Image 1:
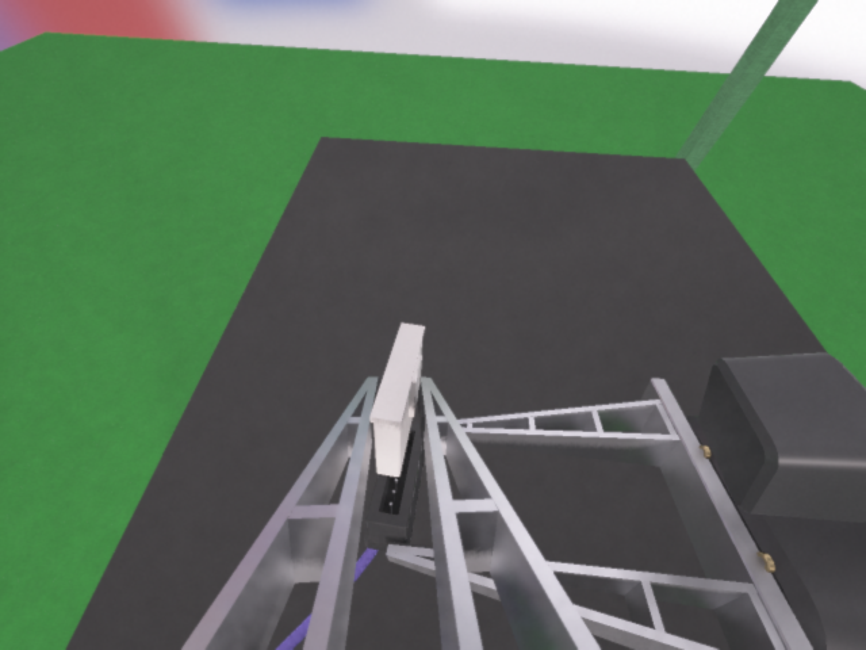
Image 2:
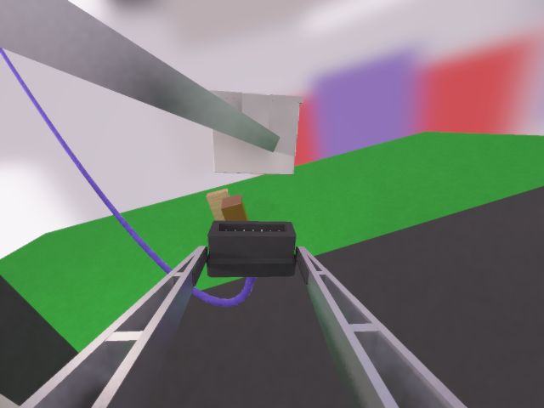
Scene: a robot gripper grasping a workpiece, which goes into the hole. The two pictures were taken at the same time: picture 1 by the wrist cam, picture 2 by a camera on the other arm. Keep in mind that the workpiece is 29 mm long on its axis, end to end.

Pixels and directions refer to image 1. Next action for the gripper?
It's lined up and straight, so push it straight in.
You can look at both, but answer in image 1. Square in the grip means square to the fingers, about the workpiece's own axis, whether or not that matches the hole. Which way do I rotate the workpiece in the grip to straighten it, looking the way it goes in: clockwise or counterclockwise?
counterclockwise
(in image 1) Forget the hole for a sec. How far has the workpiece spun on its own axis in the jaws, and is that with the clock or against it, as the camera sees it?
11 degrees with the clock
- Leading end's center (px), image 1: [400, 426]
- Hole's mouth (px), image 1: [398, 467]
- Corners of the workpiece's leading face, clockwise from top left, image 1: [400, 385], [418, 388], [399, 477], [376, 473]
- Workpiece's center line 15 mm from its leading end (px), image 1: [400, 397]
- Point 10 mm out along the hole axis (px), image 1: [399, 453]
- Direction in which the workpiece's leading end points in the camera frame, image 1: [-0.08, 0.76, 0.65]
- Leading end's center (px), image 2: [254, 171]
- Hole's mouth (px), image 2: [253, 227]
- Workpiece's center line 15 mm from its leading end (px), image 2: [255, 134]
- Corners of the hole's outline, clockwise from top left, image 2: [219, 223], [285, 224], [288, 231], [216, 231]
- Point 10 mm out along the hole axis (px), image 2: [253, 208]
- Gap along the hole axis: 2.70 cm
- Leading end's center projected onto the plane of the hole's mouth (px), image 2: [253, 227]
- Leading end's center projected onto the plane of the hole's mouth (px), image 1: [398, 466]
